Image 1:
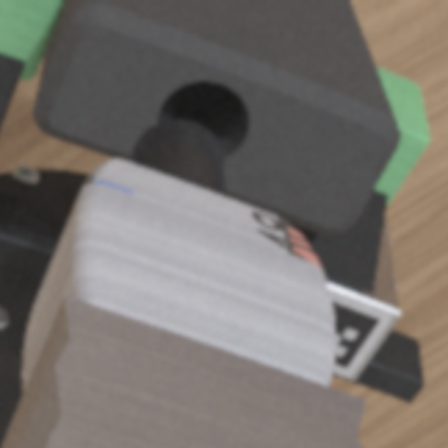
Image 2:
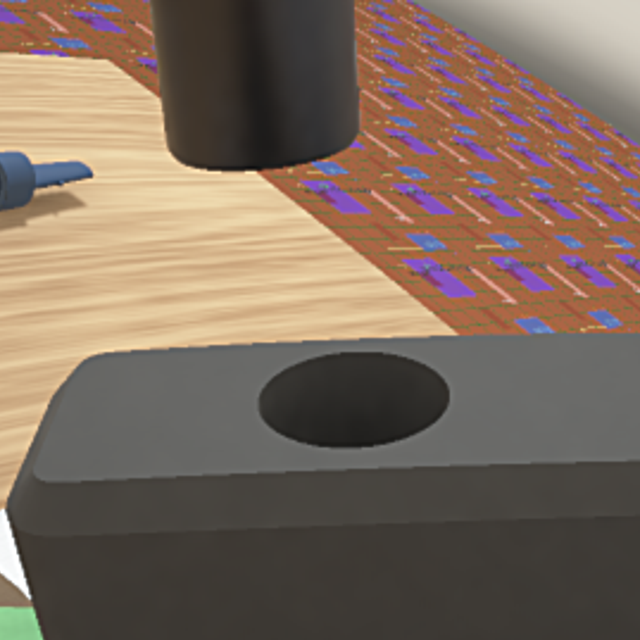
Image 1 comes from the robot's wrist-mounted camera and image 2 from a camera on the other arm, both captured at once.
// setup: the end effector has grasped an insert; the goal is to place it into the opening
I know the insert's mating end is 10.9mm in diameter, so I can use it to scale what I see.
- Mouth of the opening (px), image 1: (203, 122)
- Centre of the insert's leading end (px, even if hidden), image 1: (177, 159)
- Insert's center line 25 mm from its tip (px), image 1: (177, 263)
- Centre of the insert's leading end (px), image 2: (264, 142)
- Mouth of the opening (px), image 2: (353, 396)
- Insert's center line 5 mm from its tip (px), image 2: (256, 57)
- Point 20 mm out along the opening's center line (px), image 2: (337, 81)
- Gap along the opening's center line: 16.4 mm
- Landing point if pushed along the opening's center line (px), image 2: (285, 391)
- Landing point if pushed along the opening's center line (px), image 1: (175, 105)
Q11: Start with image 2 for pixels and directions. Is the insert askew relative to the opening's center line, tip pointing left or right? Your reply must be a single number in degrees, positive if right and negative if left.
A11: 1
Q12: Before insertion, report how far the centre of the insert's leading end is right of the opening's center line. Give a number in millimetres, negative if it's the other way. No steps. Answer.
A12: -4.2
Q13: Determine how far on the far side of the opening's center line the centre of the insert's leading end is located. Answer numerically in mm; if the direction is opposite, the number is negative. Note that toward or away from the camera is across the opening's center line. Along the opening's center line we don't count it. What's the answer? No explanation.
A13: 1.3
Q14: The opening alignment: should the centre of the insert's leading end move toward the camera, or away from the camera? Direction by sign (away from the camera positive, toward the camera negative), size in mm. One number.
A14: -1.3
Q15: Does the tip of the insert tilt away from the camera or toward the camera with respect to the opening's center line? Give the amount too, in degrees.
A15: 0°
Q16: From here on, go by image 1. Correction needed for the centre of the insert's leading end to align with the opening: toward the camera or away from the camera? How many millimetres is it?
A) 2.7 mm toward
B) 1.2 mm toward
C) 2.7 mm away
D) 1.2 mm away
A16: C
